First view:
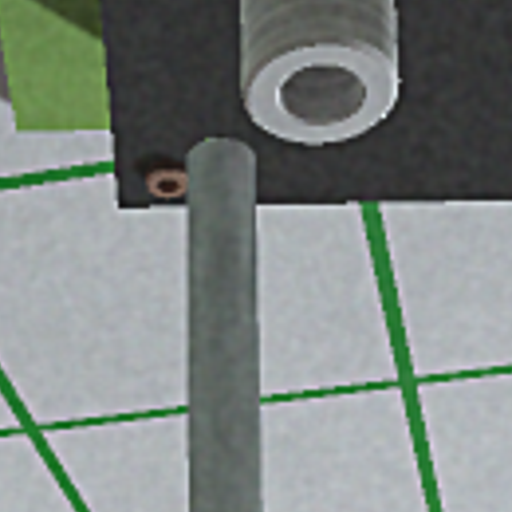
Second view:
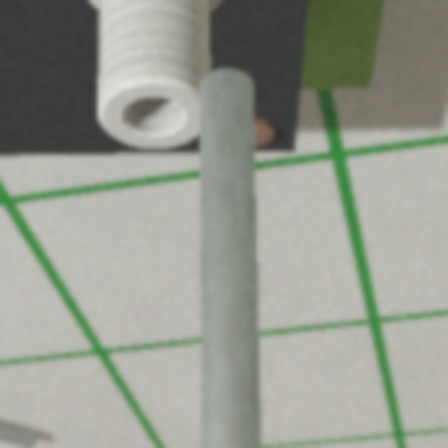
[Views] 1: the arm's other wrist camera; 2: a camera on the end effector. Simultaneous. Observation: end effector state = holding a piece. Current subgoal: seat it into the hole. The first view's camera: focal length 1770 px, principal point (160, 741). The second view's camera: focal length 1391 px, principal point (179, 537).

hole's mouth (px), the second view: (154, 117)
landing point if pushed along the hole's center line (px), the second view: (226, 78)
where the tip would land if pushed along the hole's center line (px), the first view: (220, 150)
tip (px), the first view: (220, 152)
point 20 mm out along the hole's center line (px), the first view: (330, 365)

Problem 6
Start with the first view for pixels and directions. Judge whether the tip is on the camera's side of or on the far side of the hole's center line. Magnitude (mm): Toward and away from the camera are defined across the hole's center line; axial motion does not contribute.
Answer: 4.9 mm to the far side

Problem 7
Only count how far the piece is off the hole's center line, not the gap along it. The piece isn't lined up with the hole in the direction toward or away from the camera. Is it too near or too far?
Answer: Too far
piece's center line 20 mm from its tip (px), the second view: (229, 283)
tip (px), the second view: (226, 80)
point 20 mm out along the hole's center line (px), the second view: (152, 314)
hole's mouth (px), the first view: (320, 96)

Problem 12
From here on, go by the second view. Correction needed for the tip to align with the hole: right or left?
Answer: left

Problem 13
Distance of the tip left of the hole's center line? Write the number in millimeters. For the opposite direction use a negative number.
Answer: -6.4
